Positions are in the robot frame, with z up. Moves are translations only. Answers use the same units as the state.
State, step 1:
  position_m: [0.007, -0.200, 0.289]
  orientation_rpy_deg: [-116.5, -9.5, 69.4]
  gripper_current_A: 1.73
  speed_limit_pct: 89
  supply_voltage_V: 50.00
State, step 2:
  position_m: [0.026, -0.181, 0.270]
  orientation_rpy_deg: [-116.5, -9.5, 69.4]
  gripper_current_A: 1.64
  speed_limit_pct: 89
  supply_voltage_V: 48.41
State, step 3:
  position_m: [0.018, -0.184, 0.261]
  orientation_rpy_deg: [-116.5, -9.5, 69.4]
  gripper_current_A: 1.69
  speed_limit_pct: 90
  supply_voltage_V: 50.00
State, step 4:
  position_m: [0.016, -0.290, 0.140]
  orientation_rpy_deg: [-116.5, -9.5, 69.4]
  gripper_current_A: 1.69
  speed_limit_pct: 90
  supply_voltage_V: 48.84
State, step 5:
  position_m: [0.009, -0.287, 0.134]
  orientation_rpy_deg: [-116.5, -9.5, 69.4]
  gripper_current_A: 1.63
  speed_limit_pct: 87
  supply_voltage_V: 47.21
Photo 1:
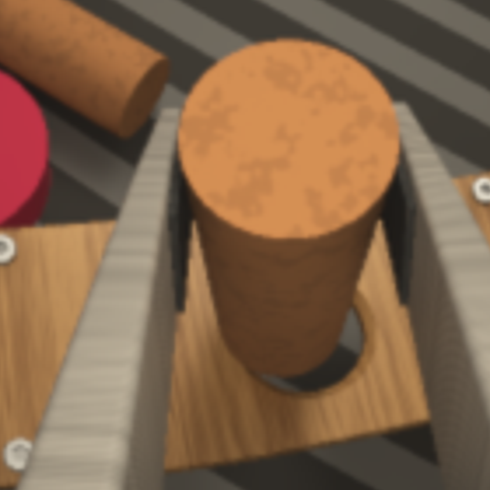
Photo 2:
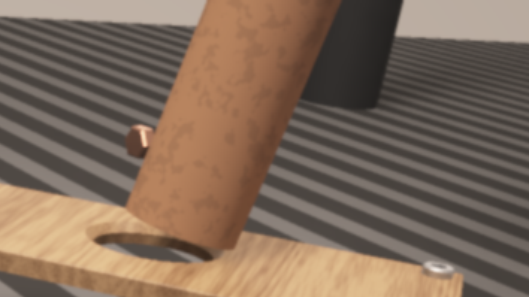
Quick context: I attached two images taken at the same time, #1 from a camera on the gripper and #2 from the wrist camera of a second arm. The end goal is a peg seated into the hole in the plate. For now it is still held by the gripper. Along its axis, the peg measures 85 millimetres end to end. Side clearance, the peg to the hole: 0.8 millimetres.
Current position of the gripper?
[0.009, -0.287, 0.134]
